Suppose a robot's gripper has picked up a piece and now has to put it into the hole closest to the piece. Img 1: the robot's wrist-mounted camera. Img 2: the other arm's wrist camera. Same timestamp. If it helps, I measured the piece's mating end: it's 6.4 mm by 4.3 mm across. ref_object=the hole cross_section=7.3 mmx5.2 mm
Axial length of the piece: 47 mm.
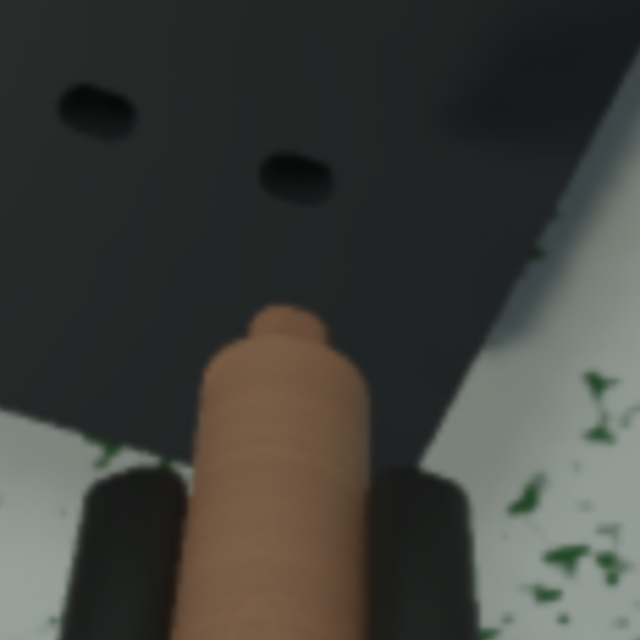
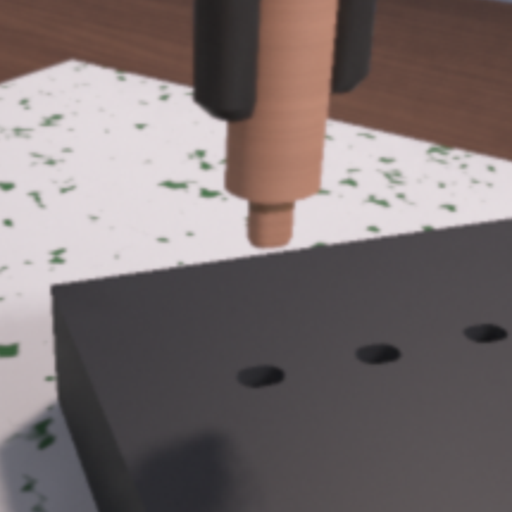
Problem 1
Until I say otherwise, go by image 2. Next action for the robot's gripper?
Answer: It's lined up and straight, so push it straight in.

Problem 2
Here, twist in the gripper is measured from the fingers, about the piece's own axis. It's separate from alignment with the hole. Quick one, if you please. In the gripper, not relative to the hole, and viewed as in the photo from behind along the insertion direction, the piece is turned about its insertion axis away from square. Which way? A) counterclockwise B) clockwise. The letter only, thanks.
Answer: B

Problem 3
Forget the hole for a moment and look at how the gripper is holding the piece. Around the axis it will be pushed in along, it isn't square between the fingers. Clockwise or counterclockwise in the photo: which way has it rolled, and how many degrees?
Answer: clockwise, 21 degrees

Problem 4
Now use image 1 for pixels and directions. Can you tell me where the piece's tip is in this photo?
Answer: [290, 326]

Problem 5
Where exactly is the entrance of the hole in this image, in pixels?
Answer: [297, 179]

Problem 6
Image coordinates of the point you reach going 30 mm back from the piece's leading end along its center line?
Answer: [272, 611]

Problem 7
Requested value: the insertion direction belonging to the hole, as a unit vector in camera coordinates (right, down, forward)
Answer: [-0.01, -0.45, 0.89]

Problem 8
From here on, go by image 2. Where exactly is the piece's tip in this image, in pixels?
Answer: [269, 242]

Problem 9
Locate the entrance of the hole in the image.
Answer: [260, 376]

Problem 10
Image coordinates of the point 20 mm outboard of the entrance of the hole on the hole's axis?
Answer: [267, 254]

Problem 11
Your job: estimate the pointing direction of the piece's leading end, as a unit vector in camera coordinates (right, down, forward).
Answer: [-0.04, 0.89, 0.46]

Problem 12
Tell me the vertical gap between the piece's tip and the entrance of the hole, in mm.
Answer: 22.0 mm

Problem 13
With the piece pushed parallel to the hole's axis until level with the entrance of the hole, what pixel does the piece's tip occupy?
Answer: [261, 377]

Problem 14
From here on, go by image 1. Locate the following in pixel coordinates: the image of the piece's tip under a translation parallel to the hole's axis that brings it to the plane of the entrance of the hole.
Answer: [298, 176]

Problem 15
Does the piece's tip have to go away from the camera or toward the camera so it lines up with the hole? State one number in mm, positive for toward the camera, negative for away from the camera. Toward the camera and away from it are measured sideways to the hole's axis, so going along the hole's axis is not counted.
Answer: -0.3
